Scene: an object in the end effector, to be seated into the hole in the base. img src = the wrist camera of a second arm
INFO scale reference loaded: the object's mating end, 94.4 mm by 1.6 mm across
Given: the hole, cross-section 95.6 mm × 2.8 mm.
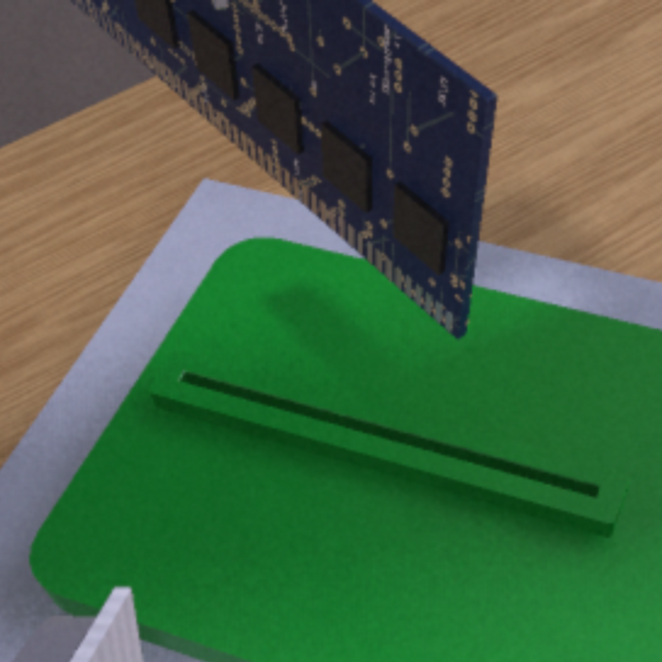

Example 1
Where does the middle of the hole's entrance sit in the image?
(379, 430)
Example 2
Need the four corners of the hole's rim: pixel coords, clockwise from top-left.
(189, 372), (593, 484), (589, 495), (184, 381)
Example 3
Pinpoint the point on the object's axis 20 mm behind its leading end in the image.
(228, 21)
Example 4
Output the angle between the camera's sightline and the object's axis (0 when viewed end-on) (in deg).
50 degrees
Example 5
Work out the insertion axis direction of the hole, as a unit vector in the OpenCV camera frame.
[0.06, 0.48, 0.87]
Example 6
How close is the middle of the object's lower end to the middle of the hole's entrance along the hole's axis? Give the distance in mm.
71.9 mm
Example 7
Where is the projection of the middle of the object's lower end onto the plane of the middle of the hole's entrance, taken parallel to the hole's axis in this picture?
(314, 441)
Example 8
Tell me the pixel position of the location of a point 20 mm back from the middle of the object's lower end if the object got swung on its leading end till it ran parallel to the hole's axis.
(214, 17)
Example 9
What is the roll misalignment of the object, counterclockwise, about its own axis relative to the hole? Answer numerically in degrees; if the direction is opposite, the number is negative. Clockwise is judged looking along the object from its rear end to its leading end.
-27
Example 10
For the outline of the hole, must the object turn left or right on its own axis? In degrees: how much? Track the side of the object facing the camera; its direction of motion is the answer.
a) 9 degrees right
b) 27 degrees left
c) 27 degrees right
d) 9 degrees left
c
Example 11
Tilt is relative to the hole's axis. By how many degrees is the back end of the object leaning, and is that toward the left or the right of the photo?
5°, toward the right.
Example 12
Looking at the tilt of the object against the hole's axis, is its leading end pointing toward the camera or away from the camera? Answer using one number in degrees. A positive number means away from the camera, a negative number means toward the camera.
3
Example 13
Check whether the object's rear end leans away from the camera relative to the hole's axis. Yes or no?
No
